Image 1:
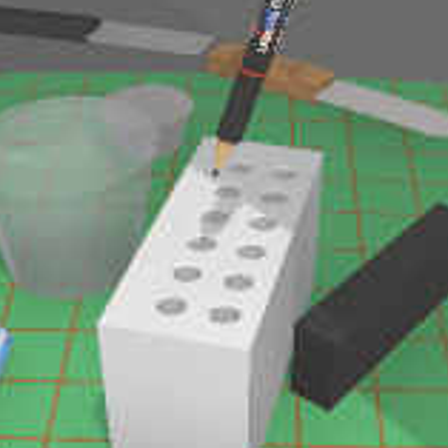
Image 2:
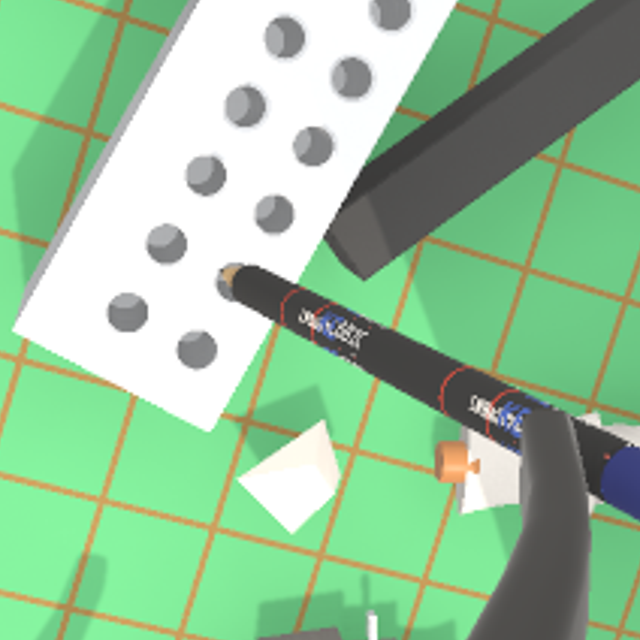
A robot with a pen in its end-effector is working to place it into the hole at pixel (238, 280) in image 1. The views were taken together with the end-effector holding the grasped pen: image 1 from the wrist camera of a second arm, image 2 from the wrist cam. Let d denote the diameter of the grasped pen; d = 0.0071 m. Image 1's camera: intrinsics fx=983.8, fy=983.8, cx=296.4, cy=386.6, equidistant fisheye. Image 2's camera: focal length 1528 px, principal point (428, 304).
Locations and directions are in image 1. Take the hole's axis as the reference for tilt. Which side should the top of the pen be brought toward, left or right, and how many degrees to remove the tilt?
Left, 17°
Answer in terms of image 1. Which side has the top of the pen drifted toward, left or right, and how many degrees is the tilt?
Right, 17°
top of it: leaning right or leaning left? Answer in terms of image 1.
right
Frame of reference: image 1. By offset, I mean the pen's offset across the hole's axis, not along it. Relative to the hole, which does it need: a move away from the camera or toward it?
toward
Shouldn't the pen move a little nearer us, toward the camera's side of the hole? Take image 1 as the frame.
Yes
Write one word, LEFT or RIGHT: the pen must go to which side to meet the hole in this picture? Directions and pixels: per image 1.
RIGHT
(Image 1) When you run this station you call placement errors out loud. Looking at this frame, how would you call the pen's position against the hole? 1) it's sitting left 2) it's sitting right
1
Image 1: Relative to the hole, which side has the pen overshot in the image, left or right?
Left
